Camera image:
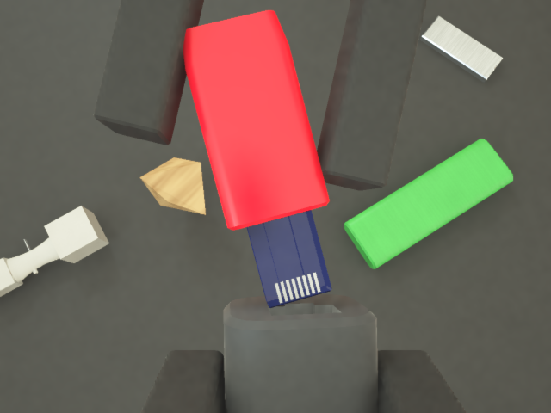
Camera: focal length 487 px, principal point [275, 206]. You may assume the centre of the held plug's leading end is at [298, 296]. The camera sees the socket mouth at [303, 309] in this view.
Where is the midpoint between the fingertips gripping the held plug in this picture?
[242, 158]

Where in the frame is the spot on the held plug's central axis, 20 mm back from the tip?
[270, 190]

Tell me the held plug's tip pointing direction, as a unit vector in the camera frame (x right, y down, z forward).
[0.25, 0.97, 0.02]

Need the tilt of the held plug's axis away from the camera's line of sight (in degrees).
78°

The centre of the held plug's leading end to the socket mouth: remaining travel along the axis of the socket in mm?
2 mm

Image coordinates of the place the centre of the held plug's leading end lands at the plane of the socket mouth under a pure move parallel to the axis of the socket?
[298, 308]

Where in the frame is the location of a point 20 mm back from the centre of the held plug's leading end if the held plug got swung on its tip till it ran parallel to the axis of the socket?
[296, 186]

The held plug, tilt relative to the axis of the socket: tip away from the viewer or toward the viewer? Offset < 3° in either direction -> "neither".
neither

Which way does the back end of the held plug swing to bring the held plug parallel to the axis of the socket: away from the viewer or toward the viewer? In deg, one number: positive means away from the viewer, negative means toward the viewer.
2

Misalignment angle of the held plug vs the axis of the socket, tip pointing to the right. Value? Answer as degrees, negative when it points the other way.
14

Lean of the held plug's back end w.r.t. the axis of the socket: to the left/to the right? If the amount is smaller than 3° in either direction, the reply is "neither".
left

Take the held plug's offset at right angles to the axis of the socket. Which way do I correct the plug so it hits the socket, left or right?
right

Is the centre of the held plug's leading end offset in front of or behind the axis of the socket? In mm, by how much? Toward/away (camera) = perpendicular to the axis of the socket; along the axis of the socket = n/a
behind, 1 mm
